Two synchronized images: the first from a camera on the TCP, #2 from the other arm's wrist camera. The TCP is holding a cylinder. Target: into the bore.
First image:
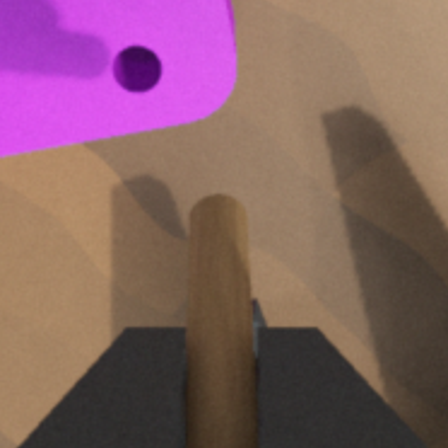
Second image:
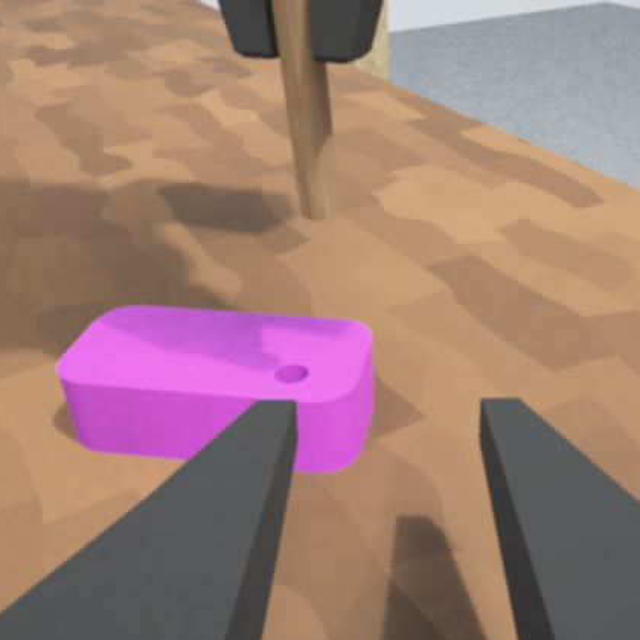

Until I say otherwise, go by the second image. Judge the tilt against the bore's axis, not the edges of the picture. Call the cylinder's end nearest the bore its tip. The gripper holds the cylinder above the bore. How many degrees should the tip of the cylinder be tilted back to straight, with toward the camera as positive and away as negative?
+6°
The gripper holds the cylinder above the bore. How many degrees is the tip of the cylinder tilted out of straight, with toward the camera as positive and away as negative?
-6°
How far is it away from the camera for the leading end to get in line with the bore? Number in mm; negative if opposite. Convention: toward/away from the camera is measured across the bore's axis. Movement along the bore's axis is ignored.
9
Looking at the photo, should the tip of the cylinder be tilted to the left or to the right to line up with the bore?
To the left.
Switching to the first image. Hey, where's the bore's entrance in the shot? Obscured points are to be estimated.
(137, 69)
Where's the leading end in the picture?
(218, 219)
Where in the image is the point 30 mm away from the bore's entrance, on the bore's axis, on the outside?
(124, 154)
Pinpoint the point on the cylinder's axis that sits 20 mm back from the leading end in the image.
(220, 326)
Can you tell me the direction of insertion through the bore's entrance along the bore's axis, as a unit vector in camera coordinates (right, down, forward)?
[0.00, -0.47, 0.88]
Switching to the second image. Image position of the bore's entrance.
(291, 373)
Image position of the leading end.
(320, 210)
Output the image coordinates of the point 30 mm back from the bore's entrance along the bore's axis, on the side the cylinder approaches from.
(277, 237)
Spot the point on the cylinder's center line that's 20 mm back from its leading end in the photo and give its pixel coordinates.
(306, 93)
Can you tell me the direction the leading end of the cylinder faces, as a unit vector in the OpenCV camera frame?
[0.05, 0.76, 0.65]
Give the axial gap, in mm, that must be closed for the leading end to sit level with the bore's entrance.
38 mm
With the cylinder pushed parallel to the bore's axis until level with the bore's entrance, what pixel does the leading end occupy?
(333, 396)
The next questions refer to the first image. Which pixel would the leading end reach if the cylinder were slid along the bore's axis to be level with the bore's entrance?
(217, 99)
